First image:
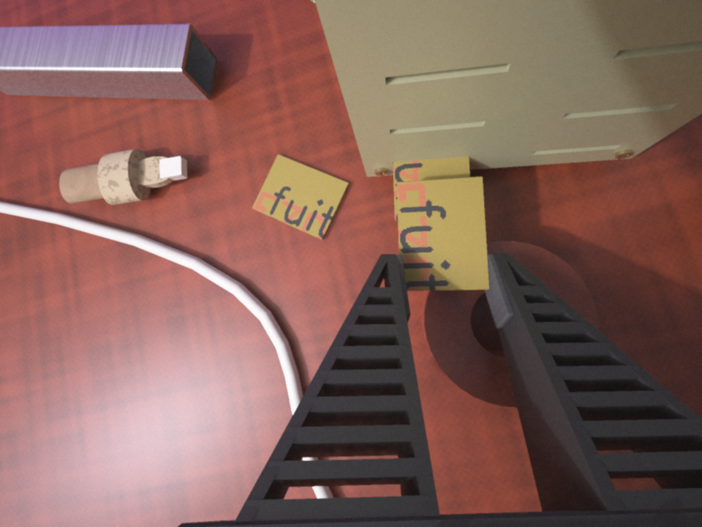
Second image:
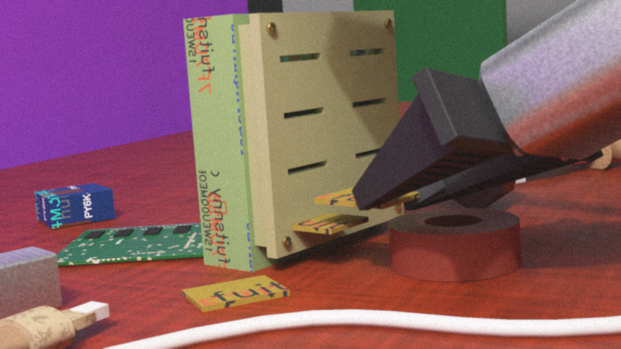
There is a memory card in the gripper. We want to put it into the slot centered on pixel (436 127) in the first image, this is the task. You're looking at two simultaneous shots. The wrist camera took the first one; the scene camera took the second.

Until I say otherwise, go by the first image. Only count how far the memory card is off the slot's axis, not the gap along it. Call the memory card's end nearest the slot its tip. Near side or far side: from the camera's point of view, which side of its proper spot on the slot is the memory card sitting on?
Far side
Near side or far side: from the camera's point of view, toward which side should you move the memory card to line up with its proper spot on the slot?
Near side
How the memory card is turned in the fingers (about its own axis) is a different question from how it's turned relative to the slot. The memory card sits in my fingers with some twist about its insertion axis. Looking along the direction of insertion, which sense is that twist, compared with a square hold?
Counterclockwise
